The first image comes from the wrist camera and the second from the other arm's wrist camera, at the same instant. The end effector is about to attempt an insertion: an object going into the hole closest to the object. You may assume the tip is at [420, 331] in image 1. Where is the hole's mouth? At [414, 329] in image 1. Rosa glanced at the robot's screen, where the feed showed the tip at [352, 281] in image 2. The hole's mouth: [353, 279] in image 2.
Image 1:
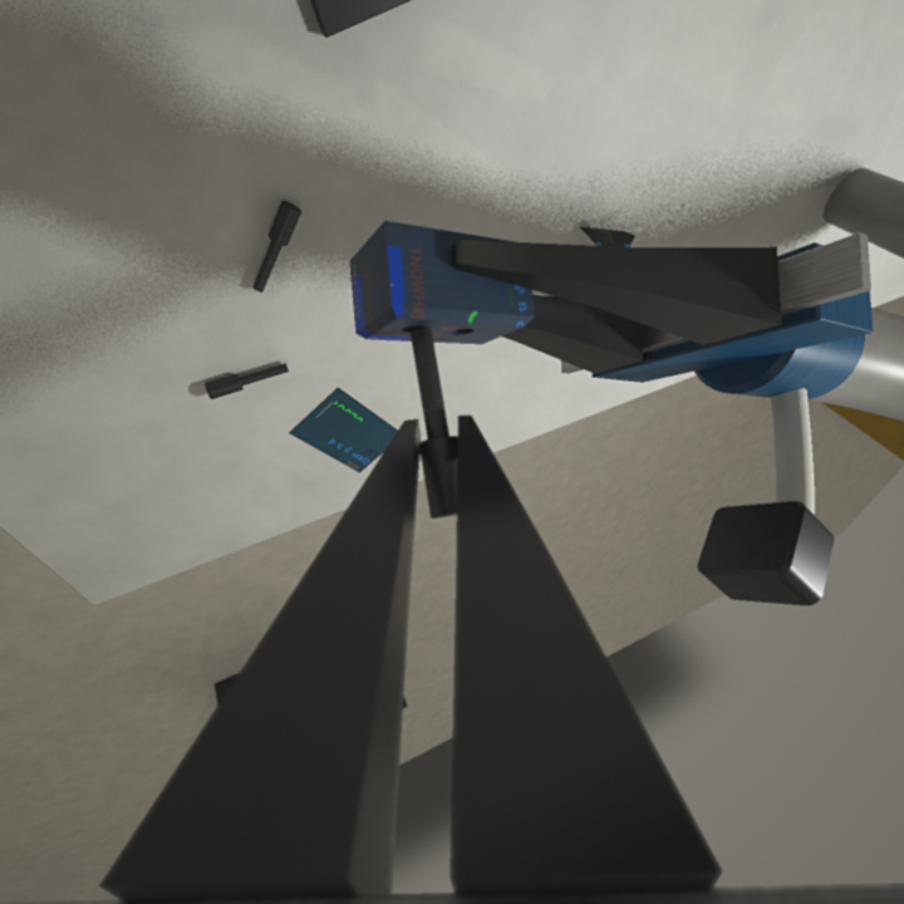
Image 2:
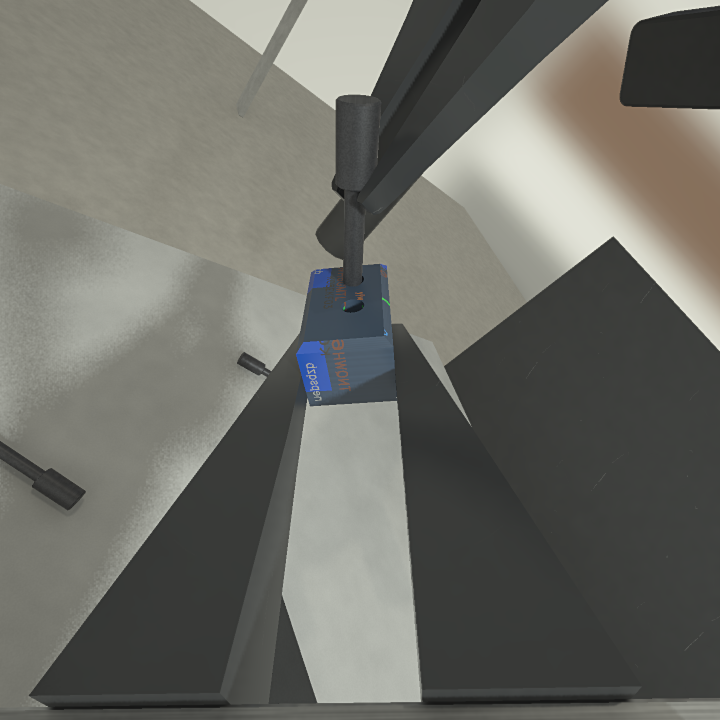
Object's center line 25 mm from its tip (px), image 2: [354, 209]
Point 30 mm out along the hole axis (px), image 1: [423, 432]
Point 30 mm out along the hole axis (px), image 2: [342, 192]
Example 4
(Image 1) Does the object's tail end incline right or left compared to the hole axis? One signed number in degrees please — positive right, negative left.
4
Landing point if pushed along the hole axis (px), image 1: [420, 329]
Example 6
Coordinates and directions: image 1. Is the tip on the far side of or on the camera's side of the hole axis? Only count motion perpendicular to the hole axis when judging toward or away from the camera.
Far side
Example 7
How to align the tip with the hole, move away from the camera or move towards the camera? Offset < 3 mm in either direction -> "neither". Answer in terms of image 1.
neither
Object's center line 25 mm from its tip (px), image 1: [434, 415]
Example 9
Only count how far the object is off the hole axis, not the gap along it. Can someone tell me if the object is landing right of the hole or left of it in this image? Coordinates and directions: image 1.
It's landing right of it.
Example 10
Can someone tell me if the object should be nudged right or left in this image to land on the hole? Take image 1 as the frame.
It should be nudged left.
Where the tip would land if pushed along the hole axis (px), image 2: [352, 283]
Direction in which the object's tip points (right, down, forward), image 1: [-0.17, -0.98, 0.14]
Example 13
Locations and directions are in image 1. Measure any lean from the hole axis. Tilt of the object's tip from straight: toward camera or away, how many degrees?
Away, 7°
